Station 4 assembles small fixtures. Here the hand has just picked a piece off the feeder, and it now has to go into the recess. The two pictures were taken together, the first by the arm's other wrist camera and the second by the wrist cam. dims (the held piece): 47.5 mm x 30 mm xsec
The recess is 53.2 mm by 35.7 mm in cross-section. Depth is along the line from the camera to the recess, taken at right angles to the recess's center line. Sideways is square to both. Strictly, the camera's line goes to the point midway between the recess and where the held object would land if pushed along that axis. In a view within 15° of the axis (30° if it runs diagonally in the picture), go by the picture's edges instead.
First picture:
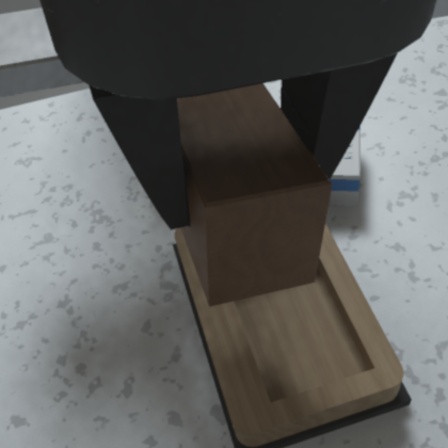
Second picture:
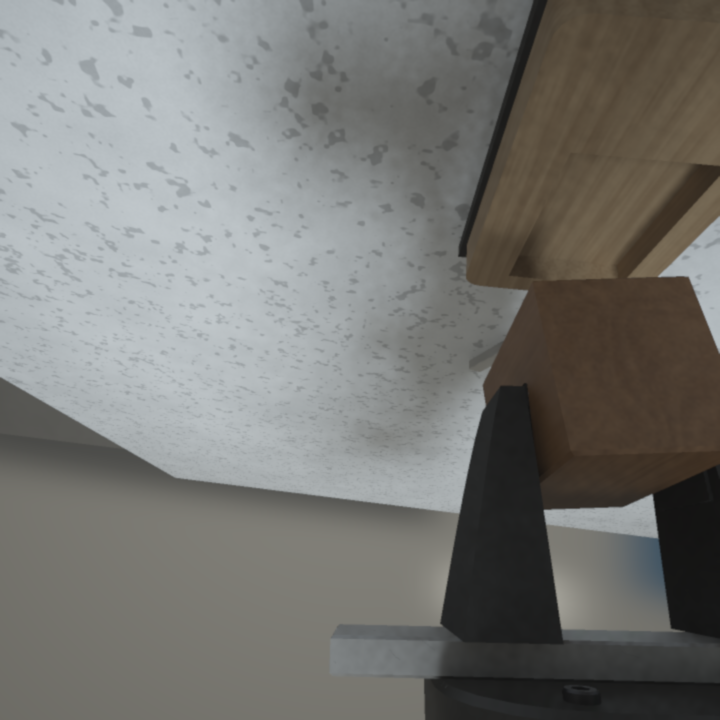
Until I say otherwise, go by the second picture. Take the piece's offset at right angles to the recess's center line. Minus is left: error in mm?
-8.9 mm
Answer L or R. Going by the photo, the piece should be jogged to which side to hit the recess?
R
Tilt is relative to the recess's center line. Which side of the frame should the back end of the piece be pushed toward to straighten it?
Left
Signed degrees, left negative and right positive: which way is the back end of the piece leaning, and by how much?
+9.6°
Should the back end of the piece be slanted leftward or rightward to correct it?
It should be slanted leftward.
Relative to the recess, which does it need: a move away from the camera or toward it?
away
